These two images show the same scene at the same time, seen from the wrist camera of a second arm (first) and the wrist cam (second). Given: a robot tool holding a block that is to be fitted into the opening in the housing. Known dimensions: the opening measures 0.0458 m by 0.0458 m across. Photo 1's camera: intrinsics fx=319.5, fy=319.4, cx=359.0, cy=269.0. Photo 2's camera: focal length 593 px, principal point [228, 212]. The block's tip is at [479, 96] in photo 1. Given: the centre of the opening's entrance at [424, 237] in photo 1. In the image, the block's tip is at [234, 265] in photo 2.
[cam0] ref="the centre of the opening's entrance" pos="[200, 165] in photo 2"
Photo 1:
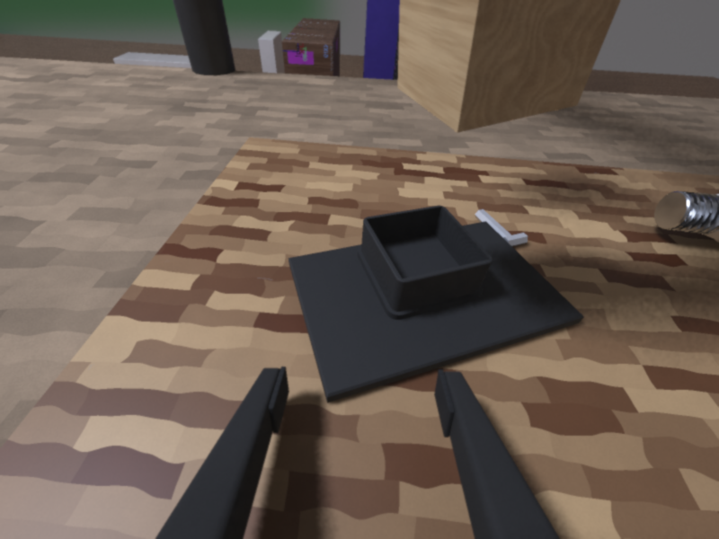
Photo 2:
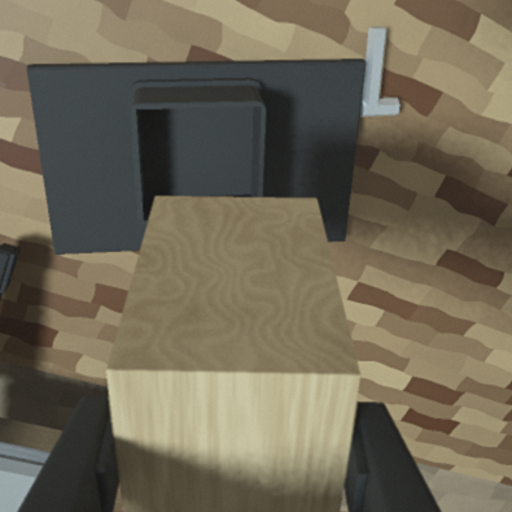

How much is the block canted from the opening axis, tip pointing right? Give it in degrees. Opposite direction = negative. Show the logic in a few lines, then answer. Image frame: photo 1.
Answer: Tip at [479, 96]
20 mm back along its center line: [492, 27]
If it were straight, that would be at [499, 26]
The difference has a component of 6.1 px left
At about 3.31 px/mm, that's 6.1 / 3.31 = 1.8 mm
Its back end leans asin(1.8 / 20) = 5° that way, so its tip points right
Answer: 5
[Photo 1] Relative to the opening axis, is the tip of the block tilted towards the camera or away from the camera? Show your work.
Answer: If it were straight, the block would be seen about 76° from end-on
It's seen about 71° from end-on
Its back end leans 76 - 71 = 5° towards the camera, so its tip points away from the camera
Answer: Away
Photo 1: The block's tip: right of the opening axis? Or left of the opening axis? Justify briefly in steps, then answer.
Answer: Tip at [479, 96], opening at [424, 237]
Gap along the axis ≈ 65.9 mm
Pushed straight in, it lands at [438, 239]
Its miss has a component of 13.4 px right
Scale that way ≈ 2.03 px/mm
Offset = 13.4 / 2.03 = 6.6 mm
Answer: Right
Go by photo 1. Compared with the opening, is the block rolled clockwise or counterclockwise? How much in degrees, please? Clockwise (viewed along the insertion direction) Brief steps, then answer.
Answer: Across its tip, its midline runs from [423, 107] to [531, 85]
Matched to the opening, that would run from [423, 107] to [531, 85]
So it's rolled about 0°
Answer: 0°
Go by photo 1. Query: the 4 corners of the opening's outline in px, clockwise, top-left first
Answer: [366, 218], [441, 206], [489, 259], [402, 278]
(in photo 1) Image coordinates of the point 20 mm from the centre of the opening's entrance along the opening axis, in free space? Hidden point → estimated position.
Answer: [433, 203]
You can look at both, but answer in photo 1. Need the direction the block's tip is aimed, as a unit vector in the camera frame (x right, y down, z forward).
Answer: [0.06, 0.68, 0.73]
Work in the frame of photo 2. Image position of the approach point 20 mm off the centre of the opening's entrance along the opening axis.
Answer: [203, 188]
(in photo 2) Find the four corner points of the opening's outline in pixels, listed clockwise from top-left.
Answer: [136, 109], [261, 106], [257, 216], [143, 220]
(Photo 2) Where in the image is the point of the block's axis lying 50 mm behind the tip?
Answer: [232, 393]
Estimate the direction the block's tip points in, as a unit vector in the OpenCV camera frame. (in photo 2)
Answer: [0.02, -0.47, 0.88]
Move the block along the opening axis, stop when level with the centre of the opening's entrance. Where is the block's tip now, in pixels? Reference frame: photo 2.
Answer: [216, 172]
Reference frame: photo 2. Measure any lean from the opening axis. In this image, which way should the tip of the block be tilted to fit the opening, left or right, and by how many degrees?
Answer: Left, 7 degrees
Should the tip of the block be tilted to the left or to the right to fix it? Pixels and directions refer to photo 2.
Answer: The tip should be tilted to the left.
